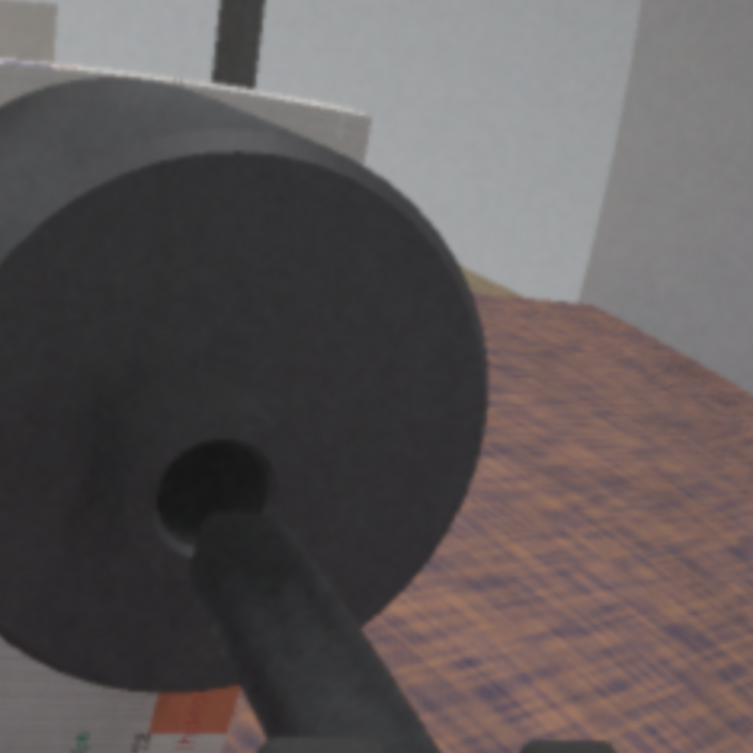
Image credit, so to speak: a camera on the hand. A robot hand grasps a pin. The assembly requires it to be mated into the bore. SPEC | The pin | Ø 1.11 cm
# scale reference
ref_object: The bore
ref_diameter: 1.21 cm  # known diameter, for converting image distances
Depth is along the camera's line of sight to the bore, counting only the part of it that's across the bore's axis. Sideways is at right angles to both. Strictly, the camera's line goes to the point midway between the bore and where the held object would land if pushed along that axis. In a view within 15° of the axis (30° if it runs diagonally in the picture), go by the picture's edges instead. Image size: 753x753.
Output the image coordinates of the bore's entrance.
(215, 500)
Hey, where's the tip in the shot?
(222, 531)
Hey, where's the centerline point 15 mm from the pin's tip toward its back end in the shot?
(277, 619)
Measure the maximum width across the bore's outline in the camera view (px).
116 px
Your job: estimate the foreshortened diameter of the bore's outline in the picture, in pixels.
99 px
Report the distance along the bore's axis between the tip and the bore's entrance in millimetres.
7.1 mm
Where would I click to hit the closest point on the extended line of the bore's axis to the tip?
(239, 535)
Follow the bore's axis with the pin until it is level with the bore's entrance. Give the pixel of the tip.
(199, 497)
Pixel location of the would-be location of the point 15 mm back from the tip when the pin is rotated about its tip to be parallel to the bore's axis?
(277, 619)
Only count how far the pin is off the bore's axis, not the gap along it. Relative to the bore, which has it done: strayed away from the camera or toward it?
toward
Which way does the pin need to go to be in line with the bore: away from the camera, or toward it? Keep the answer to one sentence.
It needs to go away from the camera.
